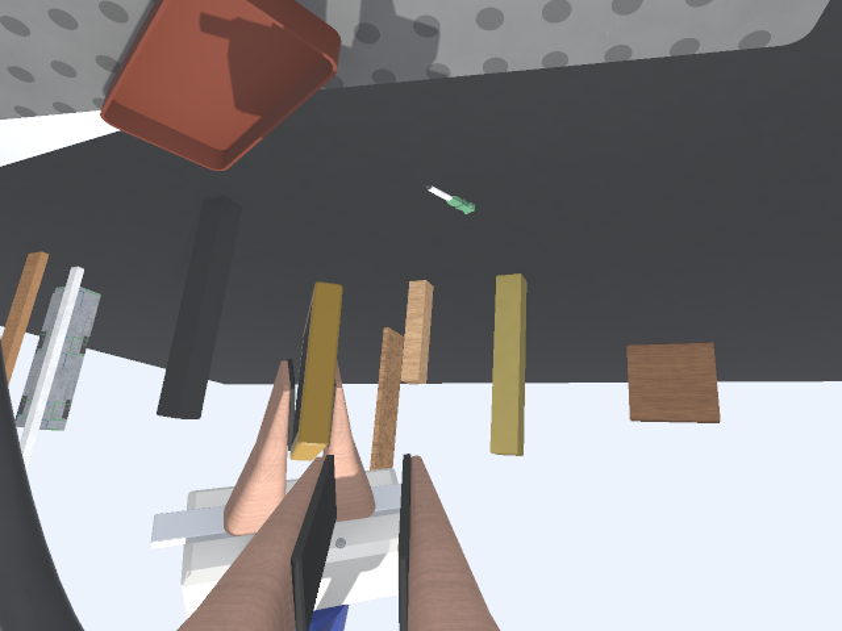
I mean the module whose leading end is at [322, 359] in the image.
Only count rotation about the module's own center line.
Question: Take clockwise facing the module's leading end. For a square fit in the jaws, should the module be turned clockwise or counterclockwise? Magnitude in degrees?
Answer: Counterclockwise, 9°
